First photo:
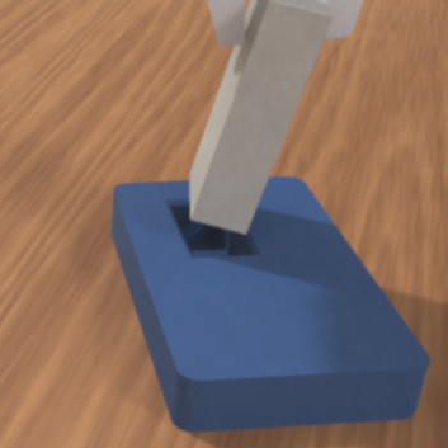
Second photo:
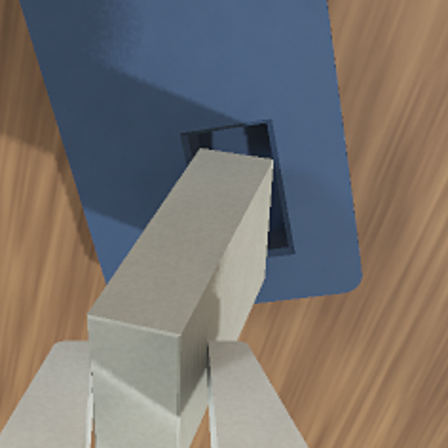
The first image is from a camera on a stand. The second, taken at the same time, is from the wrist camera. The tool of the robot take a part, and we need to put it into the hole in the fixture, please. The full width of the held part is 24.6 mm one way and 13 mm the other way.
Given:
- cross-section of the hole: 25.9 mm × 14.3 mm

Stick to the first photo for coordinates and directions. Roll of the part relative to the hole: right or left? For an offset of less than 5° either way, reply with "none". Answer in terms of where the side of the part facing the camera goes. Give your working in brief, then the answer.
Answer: Across its tip, its midline runs from x=189, y=196 to x=242, y=210
Matched to the hole, that would run from x=190, y=199 to x=241, y=207
So it's rolled about 13° left
Answer: left
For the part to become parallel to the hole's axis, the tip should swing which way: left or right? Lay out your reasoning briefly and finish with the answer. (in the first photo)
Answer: Tip at x=216, y=203
30 mm back along its center line: x=260, y=84
If it were straight, that would be at x=230, y=81
The difference has a component of 30.1 px right
At about 4.68 px/mm, that's 30.1 / 4.68 = 6.4 mm
Its tail end leans asin(6.4 / 30) = 12° that way, so its tip points left
Answer: right
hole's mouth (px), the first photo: x=210, y=226
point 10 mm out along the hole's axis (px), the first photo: x=215, y=188
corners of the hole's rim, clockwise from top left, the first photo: x=169, y=201, x=226, y=199, x=255, y=252, x=193, y=255
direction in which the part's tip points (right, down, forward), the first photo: [-0.22, 0.81, 0.55]
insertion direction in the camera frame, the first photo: [0.00, 0.83, 0.56]
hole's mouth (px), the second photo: x=239, y=195
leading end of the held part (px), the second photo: x=233, y=214
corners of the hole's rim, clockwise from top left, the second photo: x=186, y=138, x=266, y=125, x=288, y=250, x=214, y=259
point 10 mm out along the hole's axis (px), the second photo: x=236, y=223
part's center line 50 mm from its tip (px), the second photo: x=136, y=393
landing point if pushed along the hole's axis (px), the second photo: x=235, y=199
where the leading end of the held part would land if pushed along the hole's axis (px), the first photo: x=213, y=224
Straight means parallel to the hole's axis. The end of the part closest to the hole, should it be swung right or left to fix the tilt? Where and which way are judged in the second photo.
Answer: It should be swung left.
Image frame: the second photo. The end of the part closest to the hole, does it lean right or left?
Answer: It leans right.
